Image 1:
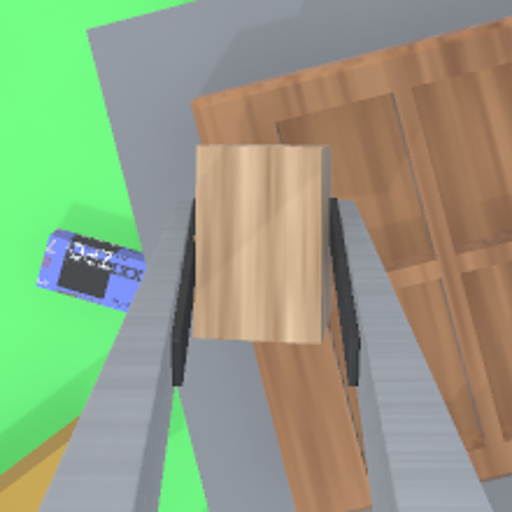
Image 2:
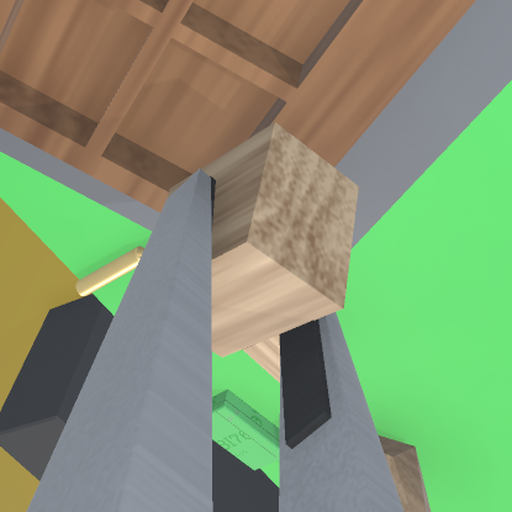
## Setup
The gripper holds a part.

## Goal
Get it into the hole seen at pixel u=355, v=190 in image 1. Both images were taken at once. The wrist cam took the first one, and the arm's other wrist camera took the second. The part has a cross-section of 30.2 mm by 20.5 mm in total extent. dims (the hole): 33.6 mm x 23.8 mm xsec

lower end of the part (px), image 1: (277,225)
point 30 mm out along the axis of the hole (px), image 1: (368,227)
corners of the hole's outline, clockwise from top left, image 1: (274,122), (393,92), (437,259), (318,289)
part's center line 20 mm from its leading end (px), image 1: (261,238)
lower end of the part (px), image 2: (261,187)
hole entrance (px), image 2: (189,130)
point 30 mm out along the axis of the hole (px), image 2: (143,245)
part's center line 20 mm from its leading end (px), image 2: (239,280)
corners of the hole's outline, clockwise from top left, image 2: (171,37), (287,102), (205,211), (101,156)
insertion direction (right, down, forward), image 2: [0.19, -0.52, 0.84]
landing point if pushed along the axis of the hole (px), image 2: (266,165)
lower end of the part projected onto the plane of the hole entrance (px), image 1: (277,218)
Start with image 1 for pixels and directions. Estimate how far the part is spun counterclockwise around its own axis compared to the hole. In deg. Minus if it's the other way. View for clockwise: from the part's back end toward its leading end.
-15
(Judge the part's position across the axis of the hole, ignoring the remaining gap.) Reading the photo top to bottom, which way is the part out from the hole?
Toward the bottom
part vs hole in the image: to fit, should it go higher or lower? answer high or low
high
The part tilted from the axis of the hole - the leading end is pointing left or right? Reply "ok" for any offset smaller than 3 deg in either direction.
right
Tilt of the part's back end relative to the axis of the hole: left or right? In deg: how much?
left, 6 deg
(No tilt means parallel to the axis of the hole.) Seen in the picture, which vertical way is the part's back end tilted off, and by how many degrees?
Up, 7°
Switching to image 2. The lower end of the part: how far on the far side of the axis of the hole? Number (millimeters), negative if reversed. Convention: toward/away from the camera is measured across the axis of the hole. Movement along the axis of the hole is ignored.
2.4
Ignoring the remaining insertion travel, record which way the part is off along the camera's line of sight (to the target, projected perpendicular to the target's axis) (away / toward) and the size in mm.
Away, 2.4 mm
